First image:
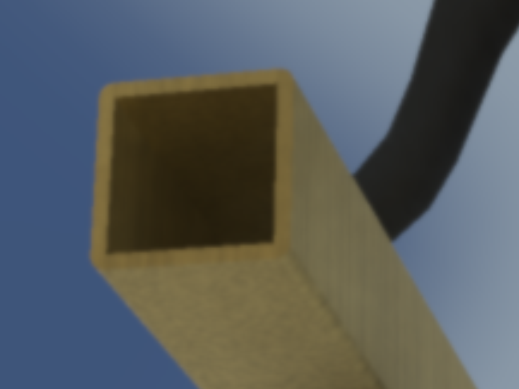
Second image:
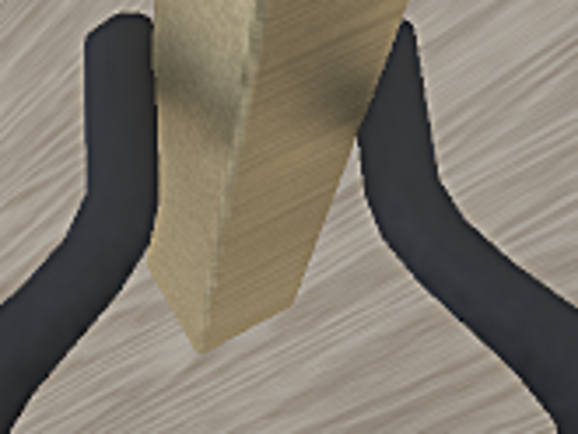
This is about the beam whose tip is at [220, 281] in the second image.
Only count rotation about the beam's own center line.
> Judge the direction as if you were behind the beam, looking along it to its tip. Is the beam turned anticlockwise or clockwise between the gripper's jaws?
anticlockwise
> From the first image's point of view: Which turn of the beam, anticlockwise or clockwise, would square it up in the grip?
anticlockwise
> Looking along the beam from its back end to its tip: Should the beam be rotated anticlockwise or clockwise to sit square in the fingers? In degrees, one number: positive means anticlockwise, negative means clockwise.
-26
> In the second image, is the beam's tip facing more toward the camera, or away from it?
away
